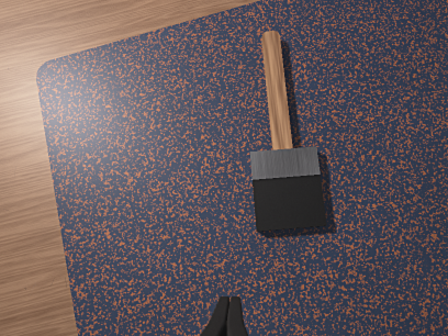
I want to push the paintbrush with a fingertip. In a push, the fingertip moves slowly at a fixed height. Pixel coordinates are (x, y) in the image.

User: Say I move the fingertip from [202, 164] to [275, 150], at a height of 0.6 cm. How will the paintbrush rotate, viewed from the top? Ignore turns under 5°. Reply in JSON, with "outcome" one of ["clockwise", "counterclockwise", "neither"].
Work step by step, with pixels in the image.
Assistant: In the image, it goes mostly right.
The center of mass is at [282, 150].
The push's line passes through the center of mass.
Pushing right, through the center of mass, slides it with almost no turn.
Answer: {"outcome": "neither"}
